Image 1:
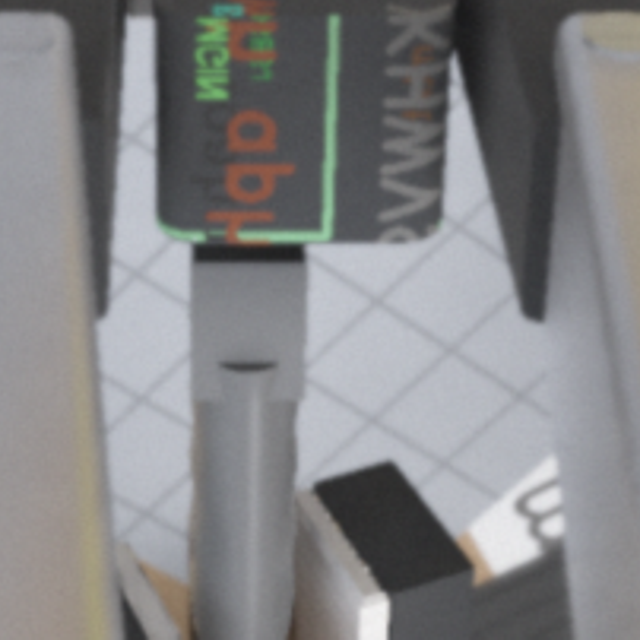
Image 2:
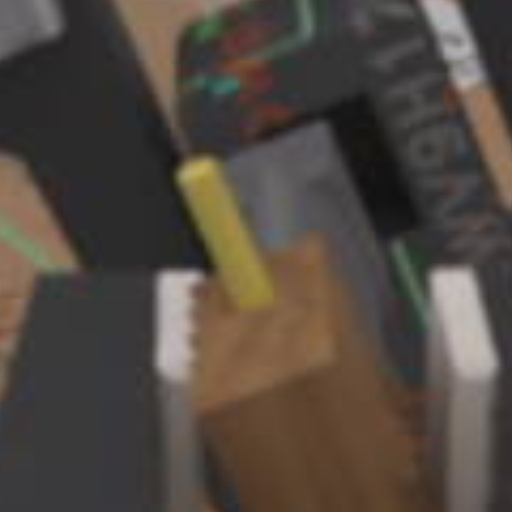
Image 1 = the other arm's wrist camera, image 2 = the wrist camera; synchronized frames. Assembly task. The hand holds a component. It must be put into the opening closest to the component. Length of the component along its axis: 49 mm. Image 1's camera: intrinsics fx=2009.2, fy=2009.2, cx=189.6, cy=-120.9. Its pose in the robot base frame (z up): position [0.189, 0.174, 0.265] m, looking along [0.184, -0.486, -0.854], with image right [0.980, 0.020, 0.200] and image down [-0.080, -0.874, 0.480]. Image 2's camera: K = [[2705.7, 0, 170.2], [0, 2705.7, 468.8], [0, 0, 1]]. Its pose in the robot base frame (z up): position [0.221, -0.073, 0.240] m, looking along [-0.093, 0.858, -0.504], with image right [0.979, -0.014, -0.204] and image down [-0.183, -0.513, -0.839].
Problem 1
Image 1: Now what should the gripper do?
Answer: Move the component 2.8 mm to the right and 1.0 mm further from the camera. Then guide it straight in.
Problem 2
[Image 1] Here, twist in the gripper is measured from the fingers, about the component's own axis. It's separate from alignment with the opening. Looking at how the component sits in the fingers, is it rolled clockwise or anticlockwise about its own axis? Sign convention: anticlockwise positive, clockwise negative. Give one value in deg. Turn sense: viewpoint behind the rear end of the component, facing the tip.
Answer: 22.9
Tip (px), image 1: x=247, y=219
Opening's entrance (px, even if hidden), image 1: x=290, y=160
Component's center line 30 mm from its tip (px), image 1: x=241, y=571
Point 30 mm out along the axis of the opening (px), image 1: x=282, y=519
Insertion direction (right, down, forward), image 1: [0.00, -0.92, -0.40]
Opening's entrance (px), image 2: x=341, y=182
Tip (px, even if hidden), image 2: x=300, y=207
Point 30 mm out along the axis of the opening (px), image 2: x=368, y=355
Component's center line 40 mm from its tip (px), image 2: x=327, y=464
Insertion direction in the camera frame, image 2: [0.01, -0.43, 0.90]
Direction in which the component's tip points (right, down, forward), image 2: [0.01, -0.43, 0.90]
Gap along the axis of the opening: 4.1 mm
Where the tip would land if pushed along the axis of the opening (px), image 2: x=297, y=187
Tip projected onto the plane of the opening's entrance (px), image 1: x=247, y=167
